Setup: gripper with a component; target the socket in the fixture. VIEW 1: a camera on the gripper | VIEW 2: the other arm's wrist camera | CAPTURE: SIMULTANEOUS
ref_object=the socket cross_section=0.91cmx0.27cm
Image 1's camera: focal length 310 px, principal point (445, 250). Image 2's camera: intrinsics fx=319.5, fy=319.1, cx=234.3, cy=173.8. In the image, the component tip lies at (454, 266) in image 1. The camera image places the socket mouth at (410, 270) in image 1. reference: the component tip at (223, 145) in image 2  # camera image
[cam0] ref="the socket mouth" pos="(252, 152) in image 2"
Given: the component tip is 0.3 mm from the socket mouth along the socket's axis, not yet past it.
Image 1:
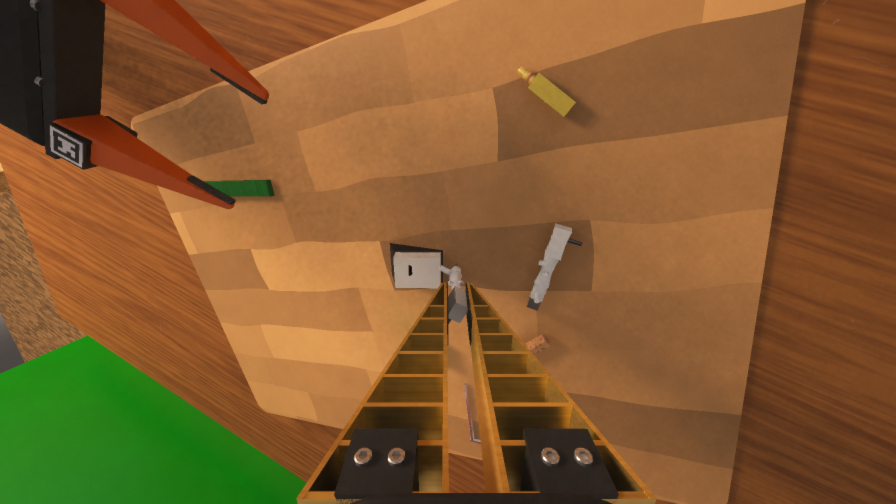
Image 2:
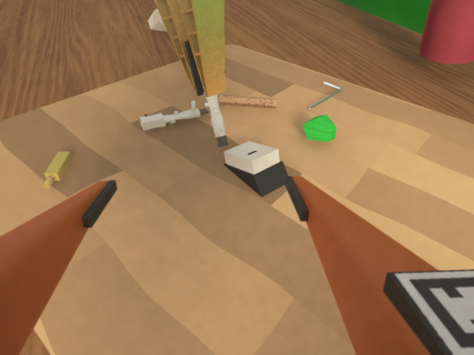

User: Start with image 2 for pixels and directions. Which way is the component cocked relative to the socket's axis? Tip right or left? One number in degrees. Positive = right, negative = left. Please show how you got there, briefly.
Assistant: Tip at (223, 145)
30 mm back along its center line: (214, 109)
If it were straight, that would be at (216, 109)
The difference has a component of 1.1 px left
At about 1.3 px/mm, that's 1.1 / 1.3 = 0.8 mm
Its rear end leans asin(0.8 / 30) = 2° that way, so its tip points right
Final answer: +2
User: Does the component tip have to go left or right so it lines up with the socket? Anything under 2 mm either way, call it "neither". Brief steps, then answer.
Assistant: Tip at (223, 145), socket at (252, 152)
Gap along the axis ≈ 0.3 mm
Pushed straight in, it lands at (223, 146)
Its miss has a component of 27.3 px left
Scale that way ≈ 1.3 px/mm
Offset = 27.3 / 1.3 = 21.0 mm
Final answer: Right
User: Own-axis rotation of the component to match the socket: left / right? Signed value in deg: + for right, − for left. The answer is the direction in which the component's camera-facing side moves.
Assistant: +28
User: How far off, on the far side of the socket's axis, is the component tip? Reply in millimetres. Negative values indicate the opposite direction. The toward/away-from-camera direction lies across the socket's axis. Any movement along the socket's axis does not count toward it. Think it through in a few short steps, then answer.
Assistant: Image 2: tip at (223, 145), socket at (252, 152)
Image 1: tip at (454, 266), socket at (410, 270)
Let g be the gap along the axis, d the offset away from image 2's camera, and s the offset to the right in image 2
s ≈ -21.1 mm
In image 2 it looks 9.1 mm out along the axis: 0.93 g + 0.36 d + 0.02 s = 9.1
In image 1 it looks 30.5 mm across the axis (right is positive): 0.96 d - 0.3 s = 30.5
Solving: g = 0.5 mm, d = 25.2 mm
Final answer: +25.2
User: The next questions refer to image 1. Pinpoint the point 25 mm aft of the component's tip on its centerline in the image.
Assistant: (455, 282)
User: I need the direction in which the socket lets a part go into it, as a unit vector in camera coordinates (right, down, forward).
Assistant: [0.02, -0.38, 0.93]
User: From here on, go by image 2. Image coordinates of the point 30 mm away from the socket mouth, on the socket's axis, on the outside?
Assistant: (246, 113)
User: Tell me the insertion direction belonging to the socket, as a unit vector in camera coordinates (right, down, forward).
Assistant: [0.17, 0.89, 0.42]
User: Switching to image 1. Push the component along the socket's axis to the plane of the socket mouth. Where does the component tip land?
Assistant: (454, 266)
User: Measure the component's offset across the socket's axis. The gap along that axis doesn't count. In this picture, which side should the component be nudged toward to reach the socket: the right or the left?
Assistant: It should be nudged toward the left.
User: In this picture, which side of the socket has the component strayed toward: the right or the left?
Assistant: It has strayed toward the right.
